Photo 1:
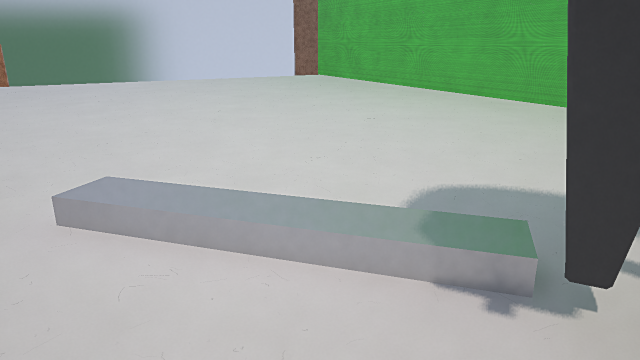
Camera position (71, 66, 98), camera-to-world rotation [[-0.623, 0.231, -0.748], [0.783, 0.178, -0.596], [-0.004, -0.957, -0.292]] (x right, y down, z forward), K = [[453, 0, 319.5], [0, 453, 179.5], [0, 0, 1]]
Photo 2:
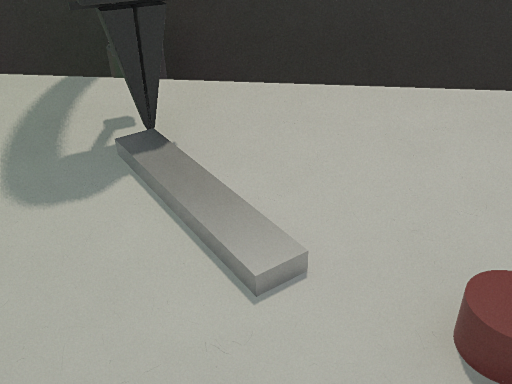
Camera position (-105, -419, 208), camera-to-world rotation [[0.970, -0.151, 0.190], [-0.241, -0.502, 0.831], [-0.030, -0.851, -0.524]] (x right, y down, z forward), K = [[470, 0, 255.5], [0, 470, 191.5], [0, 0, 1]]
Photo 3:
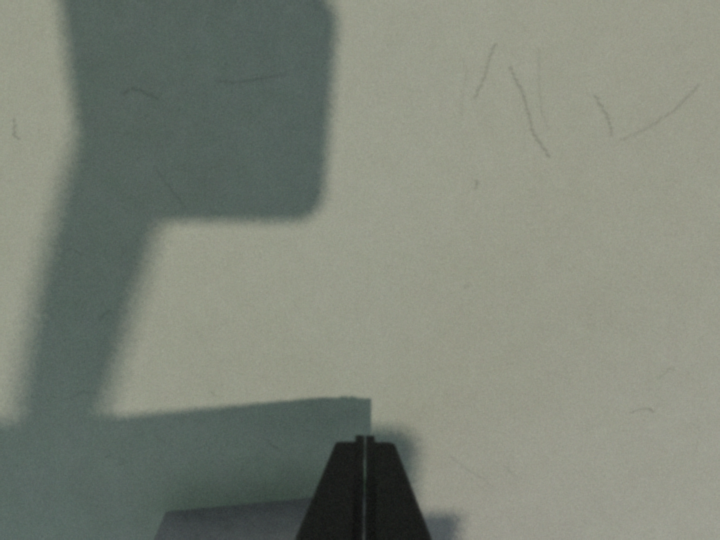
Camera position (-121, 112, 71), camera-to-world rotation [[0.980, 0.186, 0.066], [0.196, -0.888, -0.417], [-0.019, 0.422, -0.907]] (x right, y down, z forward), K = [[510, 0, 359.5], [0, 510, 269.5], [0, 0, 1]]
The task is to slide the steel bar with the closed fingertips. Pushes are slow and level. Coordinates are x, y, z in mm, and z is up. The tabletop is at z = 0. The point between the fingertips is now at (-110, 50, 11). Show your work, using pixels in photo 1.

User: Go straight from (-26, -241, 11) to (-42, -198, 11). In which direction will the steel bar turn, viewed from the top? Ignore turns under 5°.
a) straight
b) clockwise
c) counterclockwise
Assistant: Center of mass: (271, 223)
Path: (30, 188) to (89, 196)
The line of the push goes through the center of mass.
That leaves almost no lever to turn it.
Answer: a
